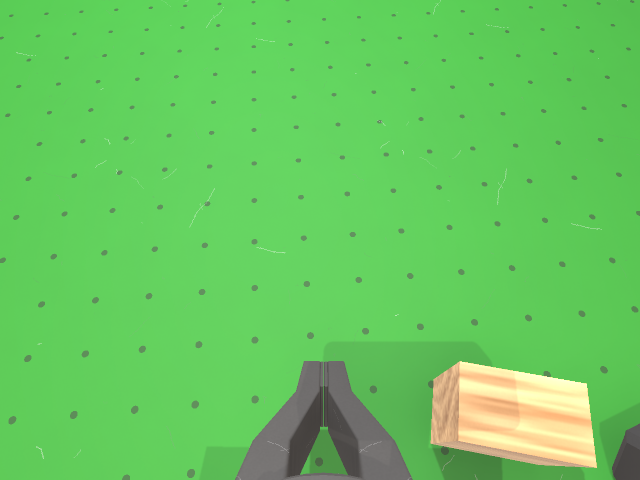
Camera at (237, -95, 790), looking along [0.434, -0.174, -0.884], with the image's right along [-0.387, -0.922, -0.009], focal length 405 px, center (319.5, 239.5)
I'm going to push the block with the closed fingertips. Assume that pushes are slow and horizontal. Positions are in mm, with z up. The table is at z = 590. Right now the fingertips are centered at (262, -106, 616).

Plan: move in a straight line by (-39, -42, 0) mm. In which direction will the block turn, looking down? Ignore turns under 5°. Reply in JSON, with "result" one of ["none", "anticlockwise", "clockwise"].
{"result": "anticlockwise"}
